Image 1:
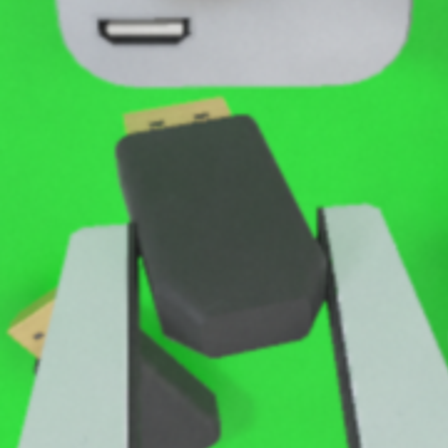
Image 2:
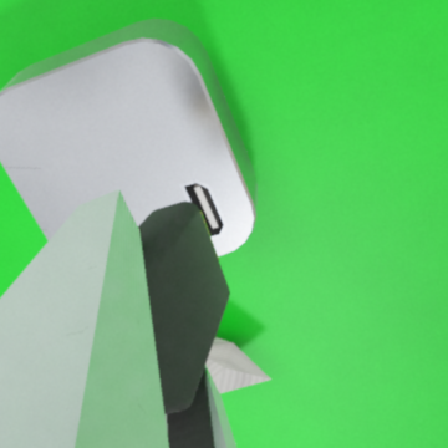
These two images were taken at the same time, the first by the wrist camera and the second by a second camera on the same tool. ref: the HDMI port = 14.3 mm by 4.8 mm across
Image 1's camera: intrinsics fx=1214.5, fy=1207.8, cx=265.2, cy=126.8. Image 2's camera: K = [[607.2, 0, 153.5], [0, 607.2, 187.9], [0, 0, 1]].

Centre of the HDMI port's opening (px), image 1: (144, 31)
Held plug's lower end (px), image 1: (174, 118)
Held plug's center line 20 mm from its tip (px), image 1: (205, 196)
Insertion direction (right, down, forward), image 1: [0.02, -0.53, 0.85]
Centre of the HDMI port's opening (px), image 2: (206, 209)
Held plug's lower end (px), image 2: (199, 238)
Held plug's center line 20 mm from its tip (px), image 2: (174, 282)
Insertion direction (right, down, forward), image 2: [0.16, -0.51, 0.84]
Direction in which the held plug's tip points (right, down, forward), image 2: [0.27, -0.26, 0.93]
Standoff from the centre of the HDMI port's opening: 20.6 mm
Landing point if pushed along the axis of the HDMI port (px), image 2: (209, 182)
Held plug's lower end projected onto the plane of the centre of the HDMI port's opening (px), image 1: (186, 49)

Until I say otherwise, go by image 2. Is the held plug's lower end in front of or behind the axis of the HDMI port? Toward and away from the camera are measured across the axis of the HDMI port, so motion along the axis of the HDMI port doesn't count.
In front

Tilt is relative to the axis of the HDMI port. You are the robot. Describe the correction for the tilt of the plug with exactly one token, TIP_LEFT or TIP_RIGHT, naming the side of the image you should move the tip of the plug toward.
TIP_LEFT

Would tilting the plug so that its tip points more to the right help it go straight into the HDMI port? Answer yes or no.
no

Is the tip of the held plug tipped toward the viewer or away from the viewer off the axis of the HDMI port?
Away

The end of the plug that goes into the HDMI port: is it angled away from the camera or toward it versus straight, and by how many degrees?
Away from the camera, 14.3°

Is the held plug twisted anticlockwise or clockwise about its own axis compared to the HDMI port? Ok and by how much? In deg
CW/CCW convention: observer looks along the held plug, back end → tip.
1.3° anticlockwise

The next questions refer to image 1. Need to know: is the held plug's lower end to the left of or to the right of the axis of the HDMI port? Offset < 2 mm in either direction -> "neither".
Right

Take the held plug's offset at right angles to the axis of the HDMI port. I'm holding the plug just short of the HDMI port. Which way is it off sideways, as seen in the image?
Right.
